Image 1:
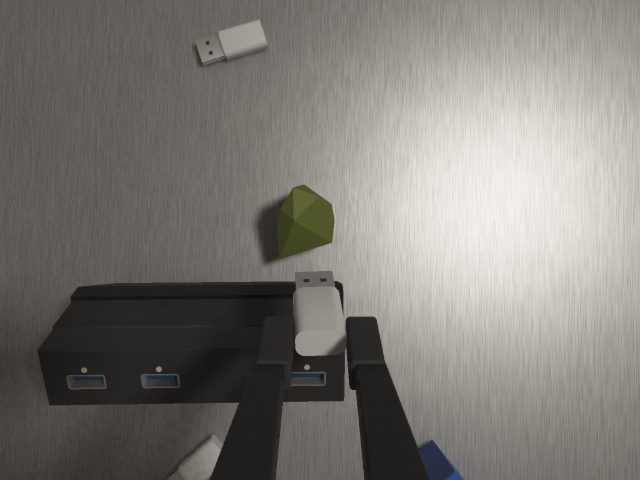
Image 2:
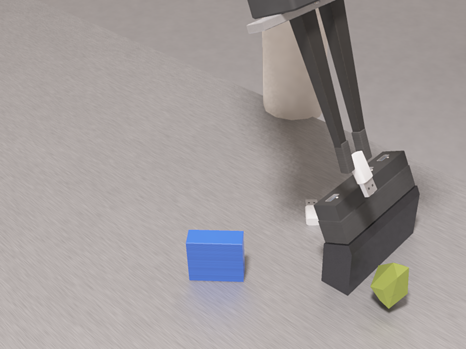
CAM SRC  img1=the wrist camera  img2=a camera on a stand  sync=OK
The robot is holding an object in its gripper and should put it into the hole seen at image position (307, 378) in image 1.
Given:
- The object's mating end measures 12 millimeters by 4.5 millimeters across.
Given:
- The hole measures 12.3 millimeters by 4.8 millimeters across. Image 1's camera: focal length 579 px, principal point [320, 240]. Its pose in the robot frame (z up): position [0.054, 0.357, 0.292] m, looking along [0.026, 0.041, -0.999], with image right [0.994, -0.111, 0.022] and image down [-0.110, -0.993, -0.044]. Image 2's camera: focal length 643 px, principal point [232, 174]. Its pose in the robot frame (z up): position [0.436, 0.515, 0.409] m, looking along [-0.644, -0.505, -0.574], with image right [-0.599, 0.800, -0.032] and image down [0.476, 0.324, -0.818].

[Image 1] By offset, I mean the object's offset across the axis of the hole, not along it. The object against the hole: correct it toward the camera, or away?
away
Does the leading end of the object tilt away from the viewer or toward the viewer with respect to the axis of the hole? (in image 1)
Toward
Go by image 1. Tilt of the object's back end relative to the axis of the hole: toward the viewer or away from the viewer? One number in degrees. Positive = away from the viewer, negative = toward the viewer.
+5
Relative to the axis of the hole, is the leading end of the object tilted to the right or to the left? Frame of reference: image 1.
Left
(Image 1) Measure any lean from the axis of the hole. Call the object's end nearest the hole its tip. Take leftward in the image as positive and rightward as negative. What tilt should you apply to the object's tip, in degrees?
-3°
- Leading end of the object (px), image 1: [313, 276]
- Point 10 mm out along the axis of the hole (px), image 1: [307, 396]
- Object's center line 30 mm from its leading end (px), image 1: [320, 334]
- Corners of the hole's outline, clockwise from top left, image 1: [289, 373], [324, 373], [324, 384], [290, 384]
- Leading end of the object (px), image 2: [371, 193]
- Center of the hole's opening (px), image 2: [332, 197]
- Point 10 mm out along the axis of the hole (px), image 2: [328, 187]
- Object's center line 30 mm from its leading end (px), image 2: [356, 159]
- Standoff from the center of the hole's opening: 5.7 mm
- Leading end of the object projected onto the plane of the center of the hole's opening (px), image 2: [373, 199]
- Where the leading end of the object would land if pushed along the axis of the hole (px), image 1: [313, 269]
